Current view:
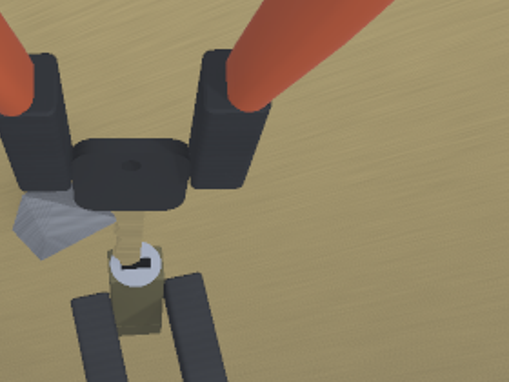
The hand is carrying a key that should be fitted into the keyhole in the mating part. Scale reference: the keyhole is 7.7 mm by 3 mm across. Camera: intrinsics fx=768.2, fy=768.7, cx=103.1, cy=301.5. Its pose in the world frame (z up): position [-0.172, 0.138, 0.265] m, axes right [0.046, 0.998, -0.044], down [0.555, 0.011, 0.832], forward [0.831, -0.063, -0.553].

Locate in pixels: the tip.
(125, 261)
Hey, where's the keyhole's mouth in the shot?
(135, 263)
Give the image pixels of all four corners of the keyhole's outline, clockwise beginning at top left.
(120, 259), (150, 257), (151, 267), (120, 269)
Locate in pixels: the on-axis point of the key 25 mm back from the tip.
(128, 215)
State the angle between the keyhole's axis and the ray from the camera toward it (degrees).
26
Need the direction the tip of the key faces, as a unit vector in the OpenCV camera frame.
[0.01, 0.36, 0.93]
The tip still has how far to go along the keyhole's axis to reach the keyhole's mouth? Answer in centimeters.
0.22 cm
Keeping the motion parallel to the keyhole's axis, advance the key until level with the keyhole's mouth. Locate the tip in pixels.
(125, 265)
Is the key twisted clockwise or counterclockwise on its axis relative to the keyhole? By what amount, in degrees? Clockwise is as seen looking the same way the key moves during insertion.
3° clockwise
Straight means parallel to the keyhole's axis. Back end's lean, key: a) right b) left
a
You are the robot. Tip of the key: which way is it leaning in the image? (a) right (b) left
b
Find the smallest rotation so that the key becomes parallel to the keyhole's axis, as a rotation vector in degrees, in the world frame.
[0, -2, 2]
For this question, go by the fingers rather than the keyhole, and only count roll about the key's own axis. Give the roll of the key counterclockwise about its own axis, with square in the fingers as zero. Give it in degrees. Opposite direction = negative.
0
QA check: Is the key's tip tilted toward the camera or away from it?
The tip is tilted 2° away from the camera.
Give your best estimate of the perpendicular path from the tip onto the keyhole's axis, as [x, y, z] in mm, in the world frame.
[-0.1, 2.4, -0.4]
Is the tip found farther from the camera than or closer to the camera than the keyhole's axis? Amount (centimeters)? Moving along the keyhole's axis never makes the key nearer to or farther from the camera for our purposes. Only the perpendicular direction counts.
0.03 cm closer
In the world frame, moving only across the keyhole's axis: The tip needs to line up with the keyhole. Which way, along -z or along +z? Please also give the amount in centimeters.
0.04 cm -z
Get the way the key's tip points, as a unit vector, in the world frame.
[0.97, -0.05, -0.22]
